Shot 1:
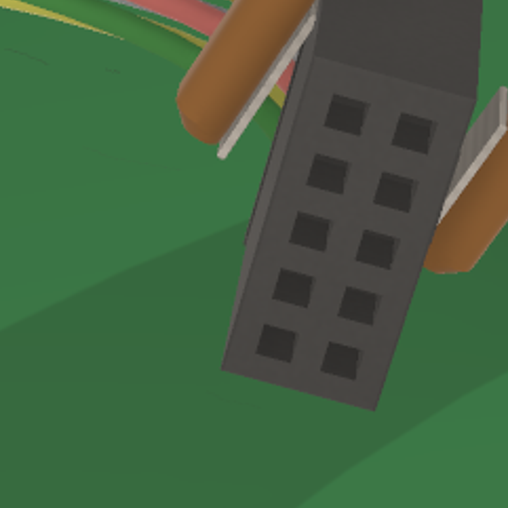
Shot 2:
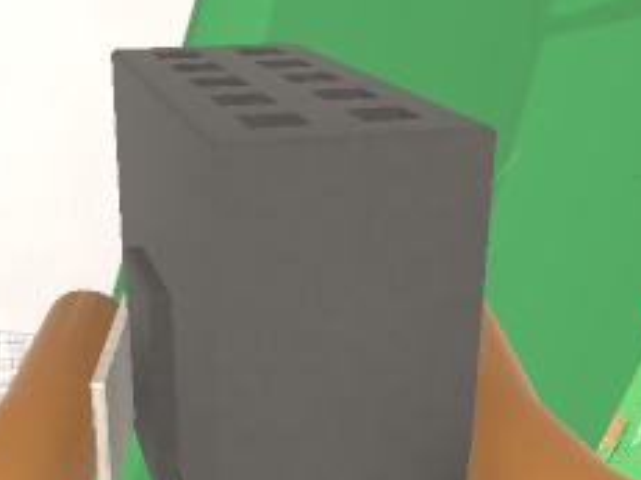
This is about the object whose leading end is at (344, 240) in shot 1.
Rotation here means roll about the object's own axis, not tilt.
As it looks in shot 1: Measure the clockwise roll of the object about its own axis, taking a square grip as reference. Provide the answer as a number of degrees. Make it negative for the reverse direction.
-16.2
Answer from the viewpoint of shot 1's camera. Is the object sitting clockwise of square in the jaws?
no
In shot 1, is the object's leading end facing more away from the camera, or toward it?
toward
